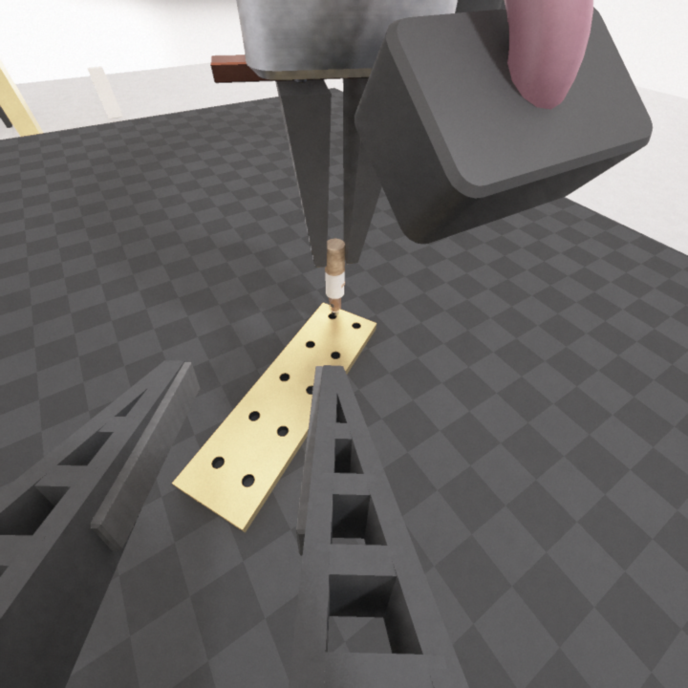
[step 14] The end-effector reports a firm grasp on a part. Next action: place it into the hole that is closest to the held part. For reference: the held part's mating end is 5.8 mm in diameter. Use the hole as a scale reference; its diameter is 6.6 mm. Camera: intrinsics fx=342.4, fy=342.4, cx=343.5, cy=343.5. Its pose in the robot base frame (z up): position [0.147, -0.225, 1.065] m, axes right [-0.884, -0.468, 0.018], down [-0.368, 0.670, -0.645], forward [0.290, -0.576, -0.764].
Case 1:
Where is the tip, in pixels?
(335,313)
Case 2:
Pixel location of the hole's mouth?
(332,316)
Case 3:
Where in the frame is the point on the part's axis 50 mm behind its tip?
(334,253)
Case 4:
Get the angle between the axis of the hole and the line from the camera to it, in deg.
45°
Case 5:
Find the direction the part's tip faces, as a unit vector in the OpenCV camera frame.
[-0.02, 0.64, 0.76]
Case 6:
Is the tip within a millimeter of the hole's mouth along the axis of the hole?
yes
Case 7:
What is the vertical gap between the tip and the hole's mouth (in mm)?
0.1 mm
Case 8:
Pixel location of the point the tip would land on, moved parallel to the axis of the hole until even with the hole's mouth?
(335,313)
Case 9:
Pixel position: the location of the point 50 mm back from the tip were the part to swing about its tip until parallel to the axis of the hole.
(334,253)
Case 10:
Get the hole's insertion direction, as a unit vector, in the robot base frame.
[0.00, 0.00, -1.00]
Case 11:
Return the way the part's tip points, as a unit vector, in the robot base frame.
[0.00, 0.00, -1.00]
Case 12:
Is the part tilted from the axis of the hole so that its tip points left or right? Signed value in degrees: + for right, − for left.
0
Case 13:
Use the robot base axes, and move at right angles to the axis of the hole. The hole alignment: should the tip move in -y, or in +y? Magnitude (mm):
+y, 3.5 mm
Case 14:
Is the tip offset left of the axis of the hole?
no
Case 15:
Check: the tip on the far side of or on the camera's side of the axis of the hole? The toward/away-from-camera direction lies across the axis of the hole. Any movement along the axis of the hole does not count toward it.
far side
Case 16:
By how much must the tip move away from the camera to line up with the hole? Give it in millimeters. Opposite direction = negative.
-3.0
